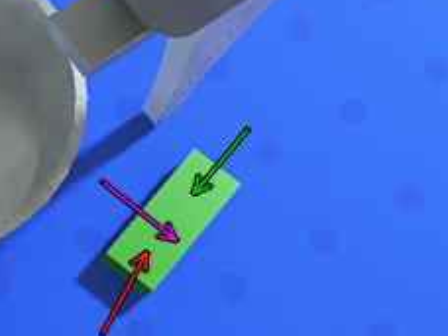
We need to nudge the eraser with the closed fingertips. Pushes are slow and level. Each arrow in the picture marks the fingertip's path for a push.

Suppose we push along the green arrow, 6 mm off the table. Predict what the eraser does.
It slides along with almost no turn.
